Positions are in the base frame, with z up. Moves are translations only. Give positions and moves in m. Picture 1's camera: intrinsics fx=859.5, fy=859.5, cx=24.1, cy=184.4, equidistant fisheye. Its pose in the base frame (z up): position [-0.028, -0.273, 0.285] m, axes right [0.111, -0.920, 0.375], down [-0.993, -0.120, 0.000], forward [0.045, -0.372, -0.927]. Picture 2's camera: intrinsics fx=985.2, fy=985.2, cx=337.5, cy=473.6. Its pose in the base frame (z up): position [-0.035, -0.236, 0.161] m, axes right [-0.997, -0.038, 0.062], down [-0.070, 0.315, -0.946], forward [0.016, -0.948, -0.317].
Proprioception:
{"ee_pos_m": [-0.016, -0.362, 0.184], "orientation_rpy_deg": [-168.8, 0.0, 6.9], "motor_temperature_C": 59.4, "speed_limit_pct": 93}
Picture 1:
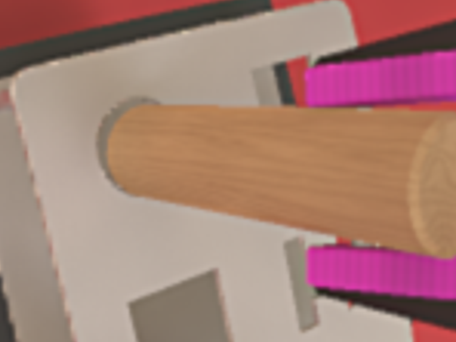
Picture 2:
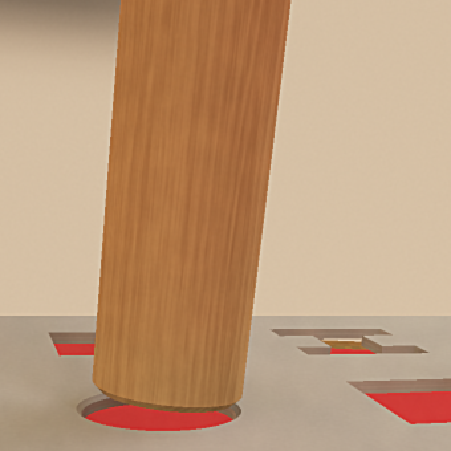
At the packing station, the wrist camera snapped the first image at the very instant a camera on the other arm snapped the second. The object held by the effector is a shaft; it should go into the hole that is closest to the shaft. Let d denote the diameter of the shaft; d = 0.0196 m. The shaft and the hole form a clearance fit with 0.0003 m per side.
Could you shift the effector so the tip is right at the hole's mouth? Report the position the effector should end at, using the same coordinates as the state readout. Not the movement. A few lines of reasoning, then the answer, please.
Now at [-0.016, -0.362, 0.184]
Move by [0.001, 0.000, -0.002]
x: -0.016 + 0.001 = -0.015
y: -0.362 + 0.000 = -0.362
z: 0.184 - 0.002 = 0.182
=> [-0.015, -0.362, 0.182]
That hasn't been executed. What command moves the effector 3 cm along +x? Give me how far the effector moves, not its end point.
[0.030, 0.000, 0.000]
